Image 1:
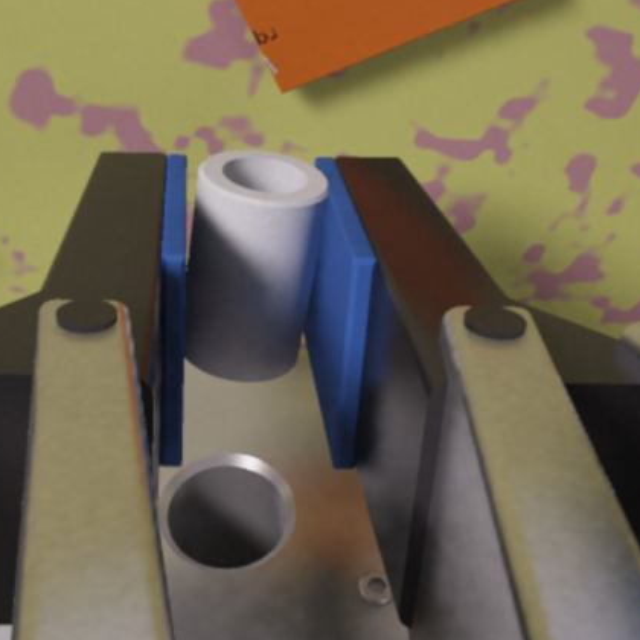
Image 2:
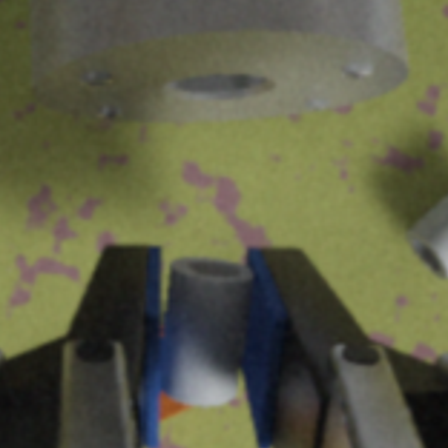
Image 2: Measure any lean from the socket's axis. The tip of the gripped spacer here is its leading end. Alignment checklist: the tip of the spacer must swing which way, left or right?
left

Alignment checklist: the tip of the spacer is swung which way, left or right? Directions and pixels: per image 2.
right

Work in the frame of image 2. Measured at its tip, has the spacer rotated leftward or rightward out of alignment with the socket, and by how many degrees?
Rightward, 11°

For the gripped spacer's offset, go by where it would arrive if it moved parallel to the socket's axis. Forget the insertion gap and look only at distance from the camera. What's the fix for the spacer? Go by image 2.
Move it toward the camera.

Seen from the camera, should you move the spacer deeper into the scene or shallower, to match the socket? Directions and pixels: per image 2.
Shallower

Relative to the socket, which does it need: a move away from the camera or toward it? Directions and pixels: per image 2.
toward

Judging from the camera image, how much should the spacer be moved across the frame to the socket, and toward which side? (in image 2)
3 mm toward the right

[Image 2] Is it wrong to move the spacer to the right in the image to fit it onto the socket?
No

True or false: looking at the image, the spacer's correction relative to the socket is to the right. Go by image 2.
True

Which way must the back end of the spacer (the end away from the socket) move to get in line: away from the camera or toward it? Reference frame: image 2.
Toward it

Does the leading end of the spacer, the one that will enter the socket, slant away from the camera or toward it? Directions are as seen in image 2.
toward
